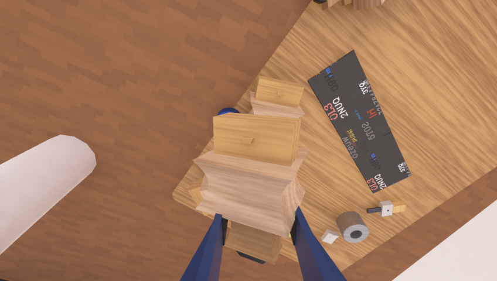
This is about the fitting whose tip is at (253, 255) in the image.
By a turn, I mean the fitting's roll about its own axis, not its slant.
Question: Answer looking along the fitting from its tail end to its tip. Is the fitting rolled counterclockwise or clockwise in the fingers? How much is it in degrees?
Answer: Clockwise, 25 degrees
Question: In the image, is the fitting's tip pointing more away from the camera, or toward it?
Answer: Away
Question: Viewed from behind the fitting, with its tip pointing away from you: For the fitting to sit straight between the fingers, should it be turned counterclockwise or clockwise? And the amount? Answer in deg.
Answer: Counterclockwise, 25 degrees
